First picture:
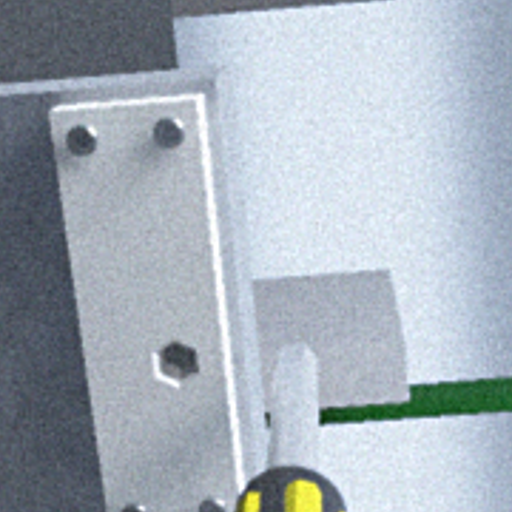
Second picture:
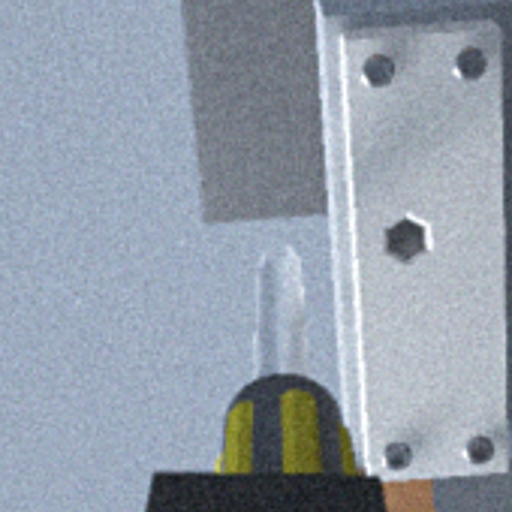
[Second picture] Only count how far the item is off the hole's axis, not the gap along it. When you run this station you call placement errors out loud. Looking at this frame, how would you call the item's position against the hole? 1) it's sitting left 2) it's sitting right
1
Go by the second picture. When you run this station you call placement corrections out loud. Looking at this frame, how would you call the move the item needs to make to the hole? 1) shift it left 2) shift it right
2
